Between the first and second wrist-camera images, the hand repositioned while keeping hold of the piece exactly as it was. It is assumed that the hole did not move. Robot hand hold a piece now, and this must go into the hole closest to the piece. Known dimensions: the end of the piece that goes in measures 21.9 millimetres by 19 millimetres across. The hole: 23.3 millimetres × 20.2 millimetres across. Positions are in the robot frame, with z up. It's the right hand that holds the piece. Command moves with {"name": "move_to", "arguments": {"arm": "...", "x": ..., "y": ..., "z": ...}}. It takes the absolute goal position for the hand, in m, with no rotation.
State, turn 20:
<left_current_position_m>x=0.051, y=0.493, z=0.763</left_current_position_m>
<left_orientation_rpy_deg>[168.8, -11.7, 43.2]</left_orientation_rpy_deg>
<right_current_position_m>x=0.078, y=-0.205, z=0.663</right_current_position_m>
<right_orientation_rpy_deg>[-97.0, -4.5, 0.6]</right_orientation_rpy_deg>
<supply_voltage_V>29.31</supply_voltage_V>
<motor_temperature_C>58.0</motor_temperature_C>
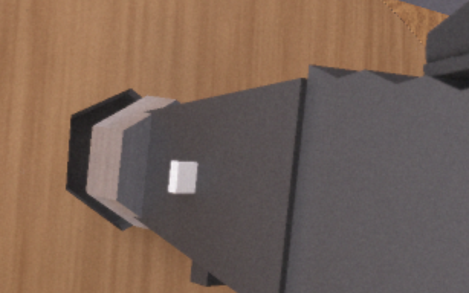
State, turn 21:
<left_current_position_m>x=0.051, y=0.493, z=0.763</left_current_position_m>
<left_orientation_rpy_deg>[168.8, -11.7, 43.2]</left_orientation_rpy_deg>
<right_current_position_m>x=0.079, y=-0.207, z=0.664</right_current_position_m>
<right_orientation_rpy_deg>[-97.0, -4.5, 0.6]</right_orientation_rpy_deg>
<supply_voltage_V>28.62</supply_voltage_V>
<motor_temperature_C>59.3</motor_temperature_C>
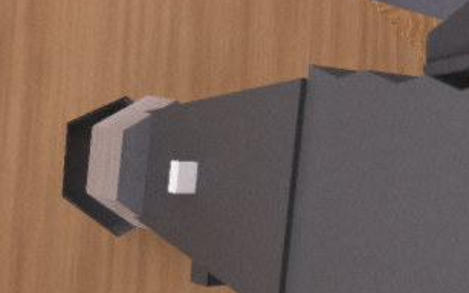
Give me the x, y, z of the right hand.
x=0.079, y=-0.207, z=0.664

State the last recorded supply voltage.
28.62 V
